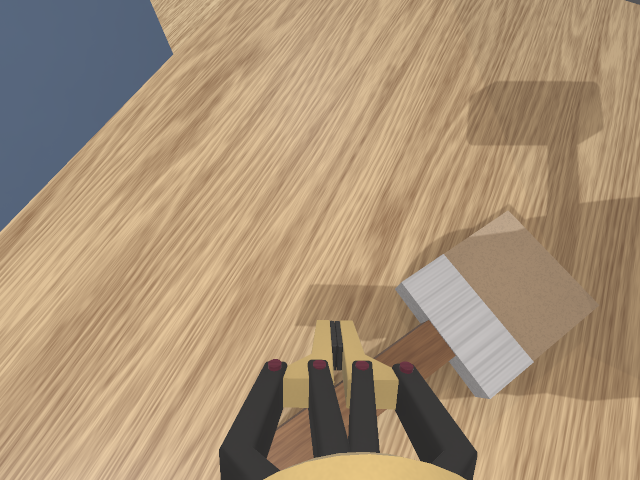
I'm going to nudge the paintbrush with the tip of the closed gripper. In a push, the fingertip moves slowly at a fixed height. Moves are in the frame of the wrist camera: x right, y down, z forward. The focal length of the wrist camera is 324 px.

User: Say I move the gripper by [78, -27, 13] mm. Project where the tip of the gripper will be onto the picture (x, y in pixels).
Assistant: [492, 268]

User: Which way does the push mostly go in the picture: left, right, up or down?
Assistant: right

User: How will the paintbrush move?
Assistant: It slides, and turns clockwise by about 30° (seen from above).
